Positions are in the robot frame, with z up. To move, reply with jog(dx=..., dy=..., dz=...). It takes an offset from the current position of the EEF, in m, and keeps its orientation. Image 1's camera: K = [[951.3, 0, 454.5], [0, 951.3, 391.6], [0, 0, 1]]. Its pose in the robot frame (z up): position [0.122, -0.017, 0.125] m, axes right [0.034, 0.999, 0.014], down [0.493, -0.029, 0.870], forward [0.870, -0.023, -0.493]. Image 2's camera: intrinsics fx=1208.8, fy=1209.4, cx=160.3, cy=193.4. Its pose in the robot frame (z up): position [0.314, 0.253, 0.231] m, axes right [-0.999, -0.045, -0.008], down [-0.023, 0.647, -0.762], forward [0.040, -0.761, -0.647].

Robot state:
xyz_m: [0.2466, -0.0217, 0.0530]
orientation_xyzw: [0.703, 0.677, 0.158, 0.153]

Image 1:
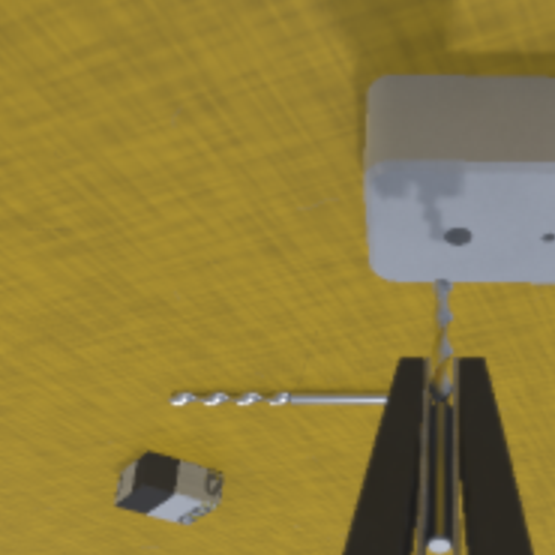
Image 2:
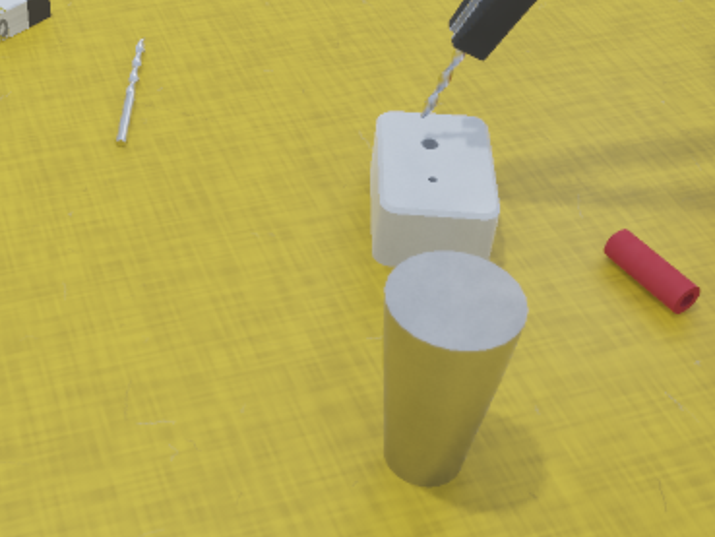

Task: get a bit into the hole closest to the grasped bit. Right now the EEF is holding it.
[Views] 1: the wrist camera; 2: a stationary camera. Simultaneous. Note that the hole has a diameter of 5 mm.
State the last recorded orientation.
[0.703, 0.677, 0.158, 0.153]
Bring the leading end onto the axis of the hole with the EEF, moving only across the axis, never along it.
jog(dx=-0.0025, dy=0.0027, dz=0.0000)
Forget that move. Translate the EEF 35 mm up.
jog(dx=0.0000, dy=0.0000, dz=0.0350)
